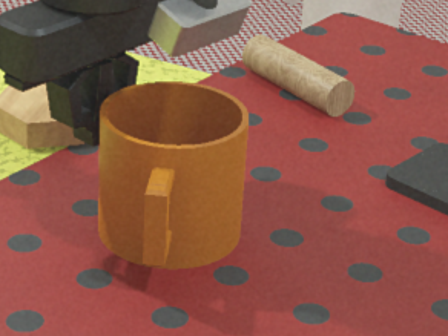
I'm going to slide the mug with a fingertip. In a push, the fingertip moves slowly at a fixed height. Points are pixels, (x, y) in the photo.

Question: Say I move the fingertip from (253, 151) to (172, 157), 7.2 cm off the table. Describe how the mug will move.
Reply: It slides, and turns clockwise by about 30° (seen from above).
